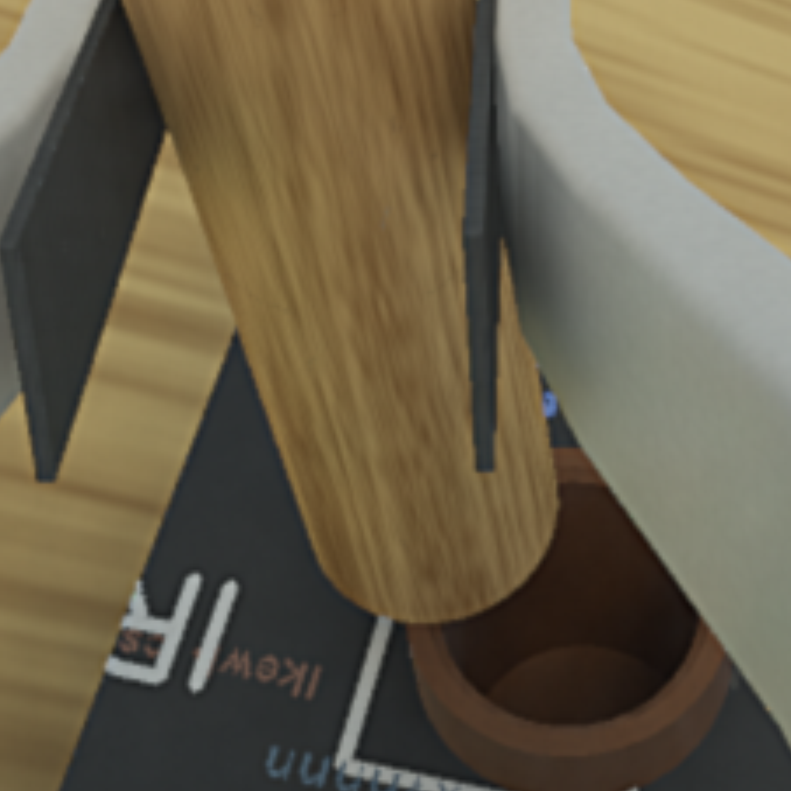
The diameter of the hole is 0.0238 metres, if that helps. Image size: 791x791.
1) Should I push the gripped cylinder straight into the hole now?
Not yet. Swing the gripped cylinder's rear end 2 degrees right, pivoting on its tip. Shift the gripped cylinder 11.2 mm right and 9.3 mm closer to the camera. Then push it straight in.
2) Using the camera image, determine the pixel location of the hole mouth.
[569, 594]
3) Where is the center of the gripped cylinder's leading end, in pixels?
[435, 516]
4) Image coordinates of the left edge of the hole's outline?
[438, 612]
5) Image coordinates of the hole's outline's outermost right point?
[699, 575]
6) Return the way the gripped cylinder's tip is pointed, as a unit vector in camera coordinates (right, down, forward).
[0.09, 0.66, 0.75]
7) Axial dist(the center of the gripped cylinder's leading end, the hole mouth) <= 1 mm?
Yes
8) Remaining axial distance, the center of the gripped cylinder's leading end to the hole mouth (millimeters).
0.5 mm
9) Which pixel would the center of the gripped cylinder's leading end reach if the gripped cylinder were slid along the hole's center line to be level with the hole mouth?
[436, 518]
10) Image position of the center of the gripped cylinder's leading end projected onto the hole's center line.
[568, 591]
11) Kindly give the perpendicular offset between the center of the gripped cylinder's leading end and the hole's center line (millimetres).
14.5 mm
